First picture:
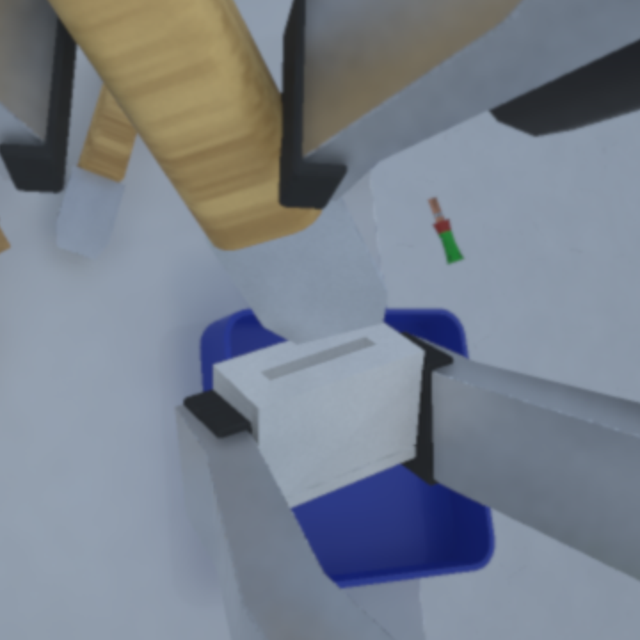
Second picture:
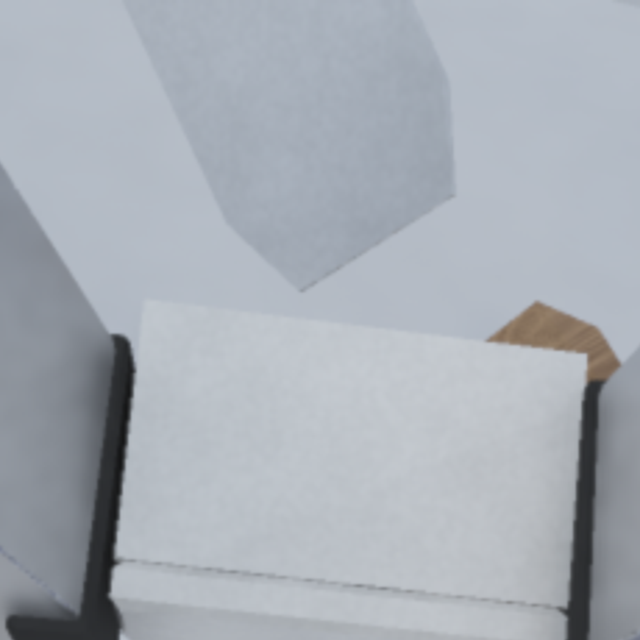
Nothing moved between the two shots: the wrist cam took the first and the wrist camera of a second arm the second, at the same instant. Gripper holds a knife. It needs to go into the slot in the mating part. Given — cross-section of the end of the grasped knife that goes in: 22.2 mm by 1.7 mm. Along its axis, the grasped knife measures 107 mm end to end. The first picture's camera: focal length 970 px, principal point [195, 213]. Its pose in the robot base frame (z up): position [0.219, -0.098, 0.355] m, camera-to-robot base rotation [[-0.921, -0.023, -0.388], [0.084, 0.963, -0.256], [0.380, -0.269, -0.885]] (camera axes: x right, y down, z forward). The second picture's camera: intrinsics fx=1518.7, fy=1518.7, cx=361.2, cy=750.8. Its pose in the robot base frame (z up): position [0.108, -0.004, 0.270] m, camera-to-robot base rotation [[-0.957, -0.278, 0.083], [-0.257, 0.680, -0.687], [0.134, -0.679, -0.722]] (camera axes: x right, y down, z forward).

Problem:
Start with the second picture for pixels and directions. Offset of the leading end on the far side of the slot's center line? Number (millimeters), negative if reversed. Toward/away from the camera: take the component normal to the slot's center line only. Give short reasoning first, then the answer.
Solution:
The second picture: leading end at [375, 244], slot at [360, 362]
The first picture: leading end at [338, 332], slot at [319, 357]
Let g be the gap along the axis, d the offset away from the second picture's camera, and s the offset to the right in the second picture
s ≈ 0.4 mm
In the second picture it looks 9.5 mm out along the axis: 0.93 g - 0.36 d = 9.5
In the first picture it looks 4.6 mm out along the axis: 0.84 g + 0.45 d + 0.29 s = 4.6
Solving: g = 8.2 mm, d = -5.3 mm
=> -5.3
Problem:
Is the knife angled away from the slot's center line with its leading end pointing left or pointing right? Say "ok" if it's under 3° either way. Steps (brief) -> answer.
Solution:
Leading end at [375, 244]
10 mm back along its center line: [323, 133]
If it were straight, that would be at [386, 131]
The difference has a component of 61.6 px left
At about 12.03 px/mm, that's 61.6 / 12.03 = 5.1 mm
Its tail end leans asin(5.1 / 10) = 31° that way, so its leading end points right
=> right
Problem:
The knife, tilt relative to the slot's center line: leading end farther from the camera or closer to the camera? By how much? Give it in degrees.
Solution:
10° farther
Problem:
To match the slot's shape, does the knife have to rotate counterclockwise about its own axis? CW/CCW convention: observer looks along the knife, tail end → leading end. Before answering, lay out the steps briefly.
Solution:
Across its leading end, its midline runs from [301, 291] to [454, 194]
Matched to the slot, that would run from [289, 282] to [460, 207]
So it's rolled about 34° clockwise
=> yes
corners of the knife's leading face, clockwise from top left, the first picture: [296, 340], [381, 319], [382, 323], [297, 344]
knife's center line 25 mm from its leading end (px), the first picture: [289, 247]
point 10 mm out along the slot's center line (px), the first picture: [321, 310]
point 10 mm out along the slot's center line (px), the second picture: [370, 251]
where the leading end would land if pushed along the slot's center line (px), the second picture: [366, 338]
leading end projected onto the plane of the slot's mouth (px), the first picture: [337, 371]
